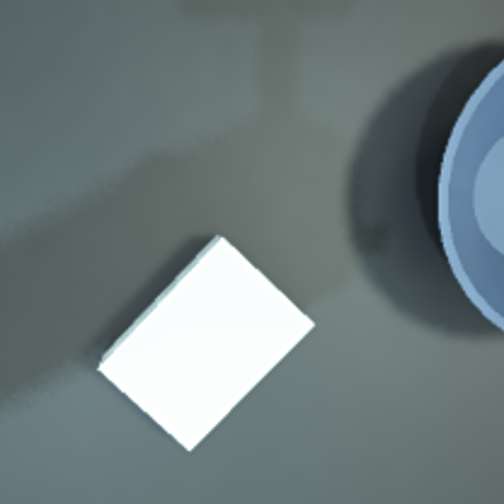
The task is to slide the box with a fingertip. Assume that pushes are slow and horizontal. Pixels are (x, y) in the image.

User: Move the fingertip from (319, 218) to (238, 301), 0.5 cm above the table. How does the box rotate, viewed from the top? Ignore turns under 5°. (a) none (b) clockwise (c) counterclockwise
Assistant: a
